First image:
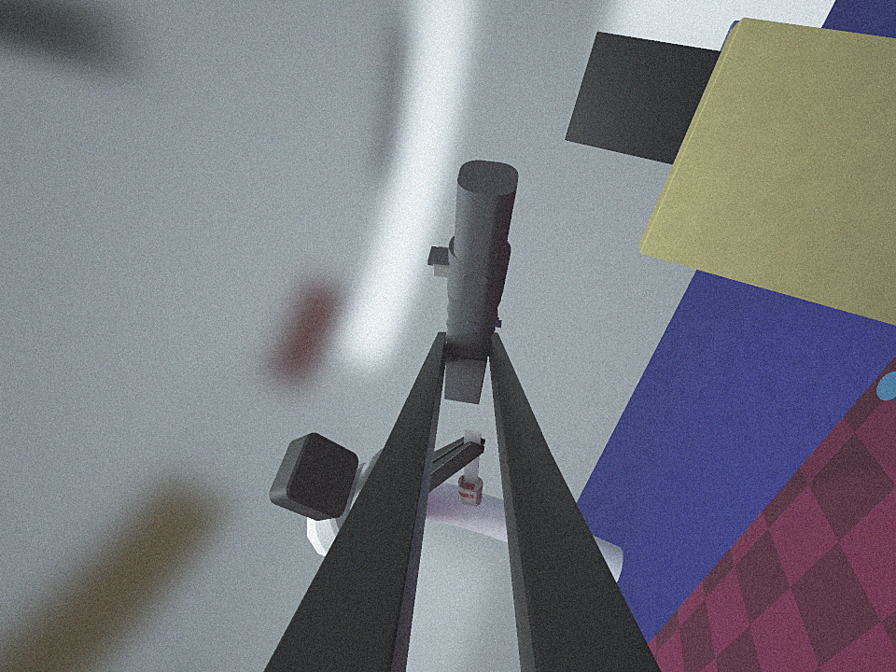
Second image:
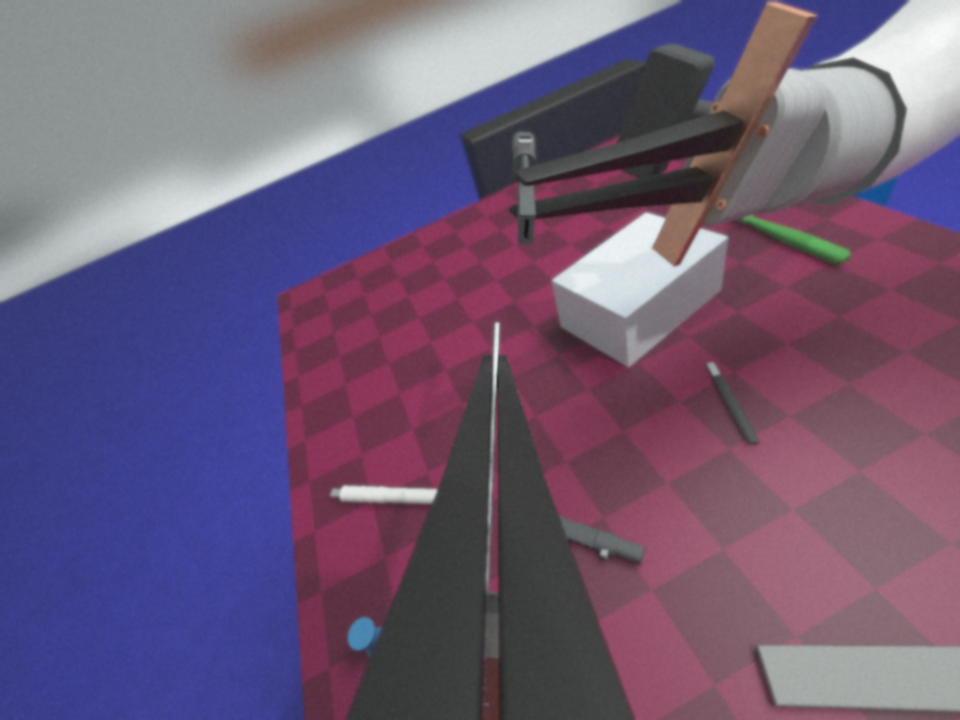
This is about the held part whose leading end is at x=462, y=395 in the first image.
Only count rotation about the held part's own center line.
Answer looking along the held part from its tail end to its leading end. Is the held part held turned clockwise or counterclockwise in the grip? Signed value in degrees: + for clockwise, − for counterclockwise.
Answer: 7
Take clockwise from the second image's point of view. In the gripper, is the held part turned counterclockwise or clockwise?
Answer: counterclockwise
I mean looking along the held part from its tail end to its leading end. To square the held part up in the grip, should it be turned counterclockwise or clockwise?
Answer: counterclockwise
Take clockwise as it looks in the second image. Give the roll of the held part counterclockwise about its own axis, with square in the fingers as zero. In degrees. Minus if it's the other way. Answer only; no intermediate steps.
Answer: 7
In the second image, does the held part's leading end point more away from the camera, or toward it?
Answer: toward
